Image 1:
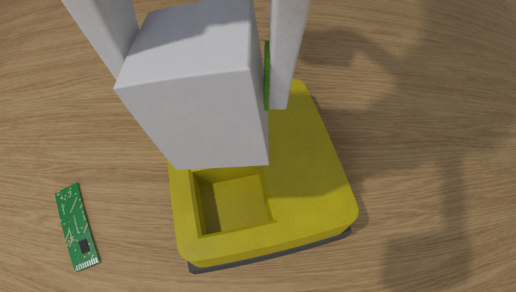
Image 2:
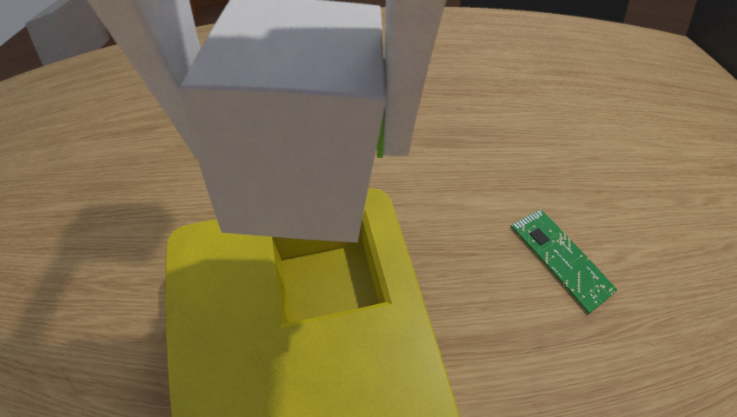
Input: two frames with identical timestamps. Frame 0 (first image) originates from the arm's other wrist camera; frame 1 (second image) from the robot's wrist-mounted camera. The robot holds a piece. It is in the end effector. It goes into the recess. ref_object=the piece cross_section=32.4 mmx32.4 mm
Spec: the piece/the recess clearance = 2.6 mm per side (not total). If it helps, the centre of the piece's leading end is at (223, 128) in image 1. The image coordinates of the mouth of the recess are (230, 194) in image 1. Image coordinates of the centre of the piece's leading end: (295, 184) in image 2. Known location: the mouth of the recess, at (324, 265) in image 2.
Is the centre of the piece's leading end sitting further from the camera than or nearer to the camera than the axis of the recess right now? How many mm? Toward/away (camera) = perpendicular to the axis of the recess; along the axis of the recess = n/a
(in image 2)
Nearer, 2.6 mm

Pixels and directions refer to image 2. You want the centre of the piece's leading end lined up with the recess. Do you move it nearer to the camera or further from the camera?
Further

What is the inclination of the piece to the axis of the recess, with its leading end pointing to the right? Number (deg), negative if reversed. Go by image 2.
-7.4

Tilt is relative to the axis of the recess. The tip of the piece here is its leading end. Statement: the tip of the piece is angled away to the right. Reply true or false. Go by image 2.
false

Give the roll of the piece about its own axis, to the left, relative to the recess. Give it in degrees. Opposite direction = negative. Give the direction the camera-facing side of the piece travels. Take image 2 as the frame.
13.5

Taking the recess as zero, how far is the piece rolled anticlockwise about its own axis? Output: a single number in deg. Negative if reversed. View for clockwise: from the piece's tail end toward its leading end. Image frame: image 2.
-13.5

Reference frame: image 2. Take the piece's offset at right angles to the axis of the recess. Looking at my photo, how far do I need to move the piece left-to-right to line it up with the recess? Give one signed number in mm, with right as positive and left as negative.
+2.9 mm

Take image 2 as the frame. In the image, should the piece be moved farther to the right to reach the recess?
Yes
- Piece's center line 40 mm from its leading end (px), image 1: (190, 42)
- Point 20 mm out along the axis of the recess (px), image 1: (226, 177)
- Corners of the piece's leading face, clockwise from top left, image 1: (189, 99), (266, 92), (267, 164), (178, 169)
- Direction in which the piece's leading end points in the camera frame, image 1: [0.12, 0.51, 0.85]
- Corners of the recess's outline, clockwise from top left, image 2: (270, 233), (361, 215), (385, 300), (283, 321)
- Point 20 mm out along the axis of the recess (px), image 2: (318, 239)
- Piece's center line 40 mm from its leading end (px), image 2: (293, 51)
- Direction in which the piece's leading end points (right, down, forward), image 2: [-0.12, 0.57, 0.81]
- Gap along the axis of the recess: 54.7 mm
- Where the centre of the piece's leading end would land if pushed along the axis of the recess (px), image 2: (318, 273)
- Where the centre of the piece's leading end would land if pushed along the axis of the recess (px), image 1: (234, 188)

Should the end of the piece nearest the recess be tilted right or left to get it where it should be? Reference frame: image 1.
left
